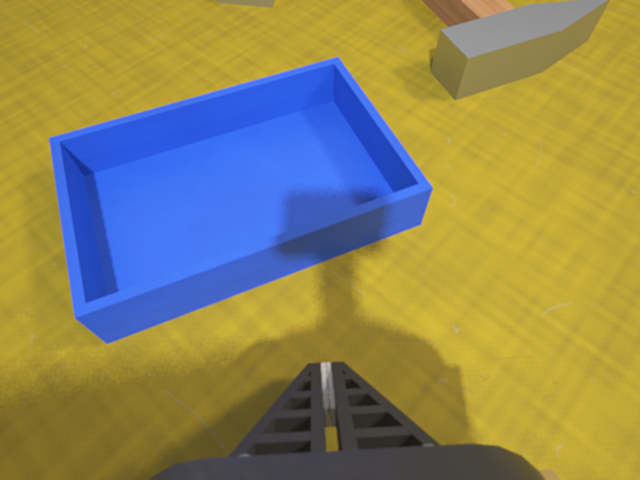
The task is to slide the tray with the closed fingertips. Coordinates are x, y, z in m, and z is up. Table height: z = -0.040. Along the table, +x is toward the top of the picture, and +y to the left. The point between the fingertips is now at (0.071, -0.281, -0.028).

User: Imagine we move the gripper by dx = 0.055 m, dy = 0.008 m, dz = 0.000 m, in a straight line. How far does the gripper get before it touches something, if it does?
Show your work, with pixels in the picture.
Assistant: Path of the gripper's tip: (325, 370) to (304, 235)
Height above the table: 0.012 m to 0.012 m
After 0.043 m, a finger hits the tray at (292, 254).
Answer: About 0.043 m

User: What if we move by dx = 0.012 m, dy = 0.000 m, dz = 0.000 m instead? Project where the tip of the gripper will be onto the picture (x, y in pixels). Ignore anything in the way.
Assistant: (325, 336)

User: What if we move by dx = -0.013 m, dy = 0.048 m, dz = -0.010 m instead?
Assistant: (186, 417)
